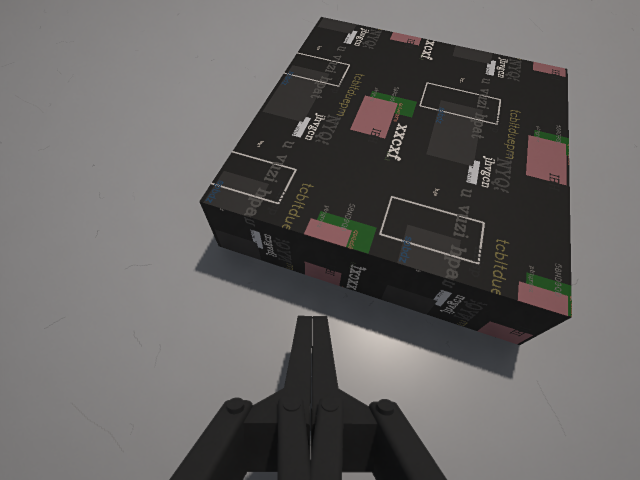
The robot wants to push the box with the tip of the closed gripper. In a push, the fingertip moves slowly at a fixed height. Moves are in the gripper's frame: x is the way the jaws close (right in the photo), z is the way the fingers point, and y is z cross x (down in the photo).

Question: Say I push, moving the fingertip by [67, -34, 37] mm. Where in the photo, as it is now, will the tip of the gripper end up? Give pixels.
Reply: [448, 235]

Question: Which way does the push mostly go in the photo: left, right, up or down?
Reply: right

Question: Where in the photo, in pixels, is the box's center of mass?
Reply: [403, 152]

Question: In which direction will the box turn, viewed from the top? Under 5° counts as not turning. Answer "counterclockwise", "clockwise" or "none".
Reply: counterclockwise

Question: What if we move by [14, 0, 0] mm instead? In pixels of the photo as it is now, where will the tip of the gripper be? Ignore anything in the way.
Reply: [344, 333]

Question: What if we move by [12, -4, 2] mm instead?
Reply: [340, 322]

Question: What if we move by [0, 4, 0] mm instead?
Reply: [312, 341]
